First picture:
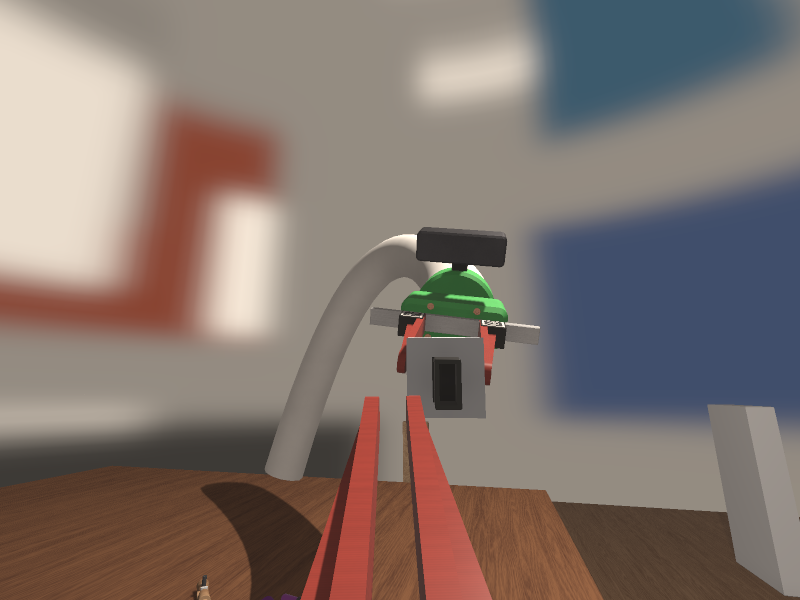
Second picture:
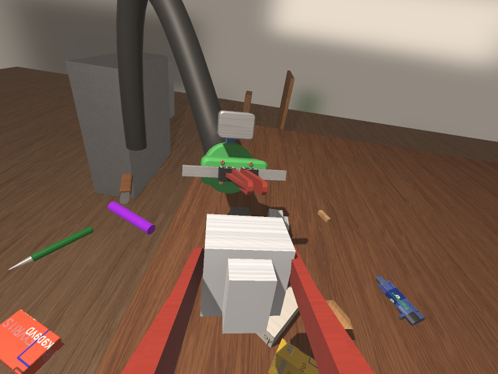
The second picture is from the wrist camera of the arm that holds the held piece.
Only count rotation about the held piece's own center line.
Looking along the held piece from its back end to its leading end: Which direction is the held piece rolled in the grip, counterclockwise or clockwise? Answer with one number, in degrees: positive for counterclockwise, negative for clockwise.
-7

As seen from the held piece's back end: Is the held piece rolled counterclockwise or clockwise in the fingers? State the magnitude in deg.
clockwise, 7 degrees

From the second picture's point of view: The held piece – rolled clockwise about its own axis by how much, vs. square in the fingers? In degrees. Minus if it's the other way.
7

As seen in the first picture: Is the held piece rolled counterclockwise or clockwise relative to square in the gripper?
counterclockwise
